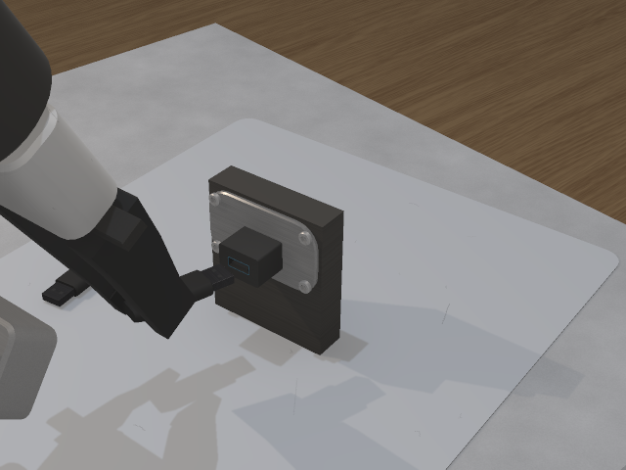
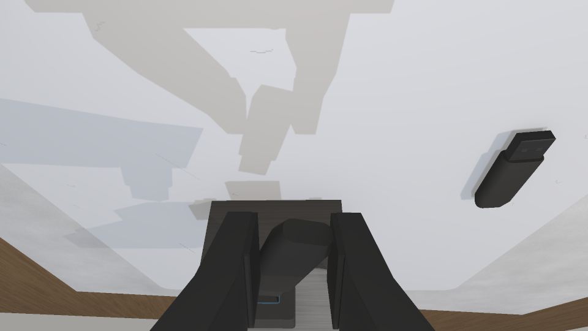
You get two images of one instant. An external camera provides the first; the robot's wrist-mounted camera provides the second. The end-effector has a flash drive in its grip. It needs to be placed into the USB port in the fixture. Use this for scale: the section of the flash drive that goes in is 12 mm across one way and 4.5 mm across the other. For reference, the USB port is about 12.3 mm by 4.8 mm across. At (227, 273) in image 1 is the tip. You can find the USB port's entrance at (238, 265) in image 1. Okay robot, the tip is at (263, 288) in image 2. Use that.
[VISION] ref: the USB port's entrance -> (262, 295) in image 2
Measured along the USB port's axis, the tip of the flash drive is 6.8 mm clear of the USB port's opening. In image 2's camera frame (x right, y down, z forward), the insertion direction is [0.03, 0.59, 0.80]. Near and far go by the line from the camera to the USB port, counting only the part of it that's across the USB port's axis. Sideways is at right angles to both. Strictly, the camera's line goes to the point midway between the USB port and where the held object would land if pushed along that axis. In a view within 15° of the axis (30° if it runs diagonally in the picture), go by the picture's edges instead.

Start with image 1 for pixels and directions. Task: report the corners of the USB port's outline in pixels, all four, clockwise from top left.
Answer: (228, 257), (248, 266), (248, 274), (228, 265)
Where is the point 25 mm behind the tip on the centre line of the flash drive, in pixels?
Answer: (180, 291)
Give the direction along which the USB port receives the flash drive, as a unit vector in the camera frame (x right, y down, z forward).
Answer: [0.59, -0.45, 0.67]
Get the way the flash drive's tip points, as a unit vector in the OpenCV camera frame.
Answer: [0.81, -0.32, 0.49]
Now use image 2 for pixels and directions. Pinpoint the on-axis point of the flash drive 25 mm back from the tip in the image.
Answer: (280, 266)
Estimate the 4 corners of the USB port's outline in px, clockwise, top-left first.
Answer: (246, 288), (279, 288), (278, 302), (245, 302)
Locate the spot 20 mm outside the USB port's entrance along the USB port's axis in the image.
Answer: (255, 279)
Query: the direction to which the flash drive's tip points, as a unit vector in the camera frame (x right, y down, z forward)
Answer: [-0.28, 0.57, 0.77]
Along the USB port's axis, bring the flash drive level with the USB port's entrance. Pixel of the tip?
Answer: (265, 293)
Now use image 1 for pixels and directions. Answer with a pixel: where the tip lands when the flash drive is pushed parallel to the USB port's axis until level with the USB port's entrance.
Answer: (237, 266)
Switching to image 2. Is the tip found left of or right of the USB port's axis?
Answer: right
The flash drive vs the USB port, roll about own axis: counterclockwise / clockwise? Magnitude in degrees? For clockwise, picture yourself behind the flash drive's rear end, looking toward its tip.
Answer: 0 degrees
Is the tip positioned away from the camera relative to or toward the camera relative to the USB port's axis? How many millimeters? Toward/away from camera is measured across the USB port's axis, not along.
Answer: 0.2 mm away
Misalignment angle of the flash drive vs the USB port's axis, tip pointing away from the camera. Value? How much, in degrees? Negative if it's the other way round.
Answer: +8
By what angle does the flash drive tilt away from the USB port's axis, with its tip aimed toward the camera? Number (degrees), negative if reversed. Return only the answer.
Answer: -8
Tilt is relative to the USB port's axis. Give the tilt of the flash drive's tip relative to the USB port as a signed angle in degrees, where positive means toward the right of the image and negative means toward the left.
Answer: -16°
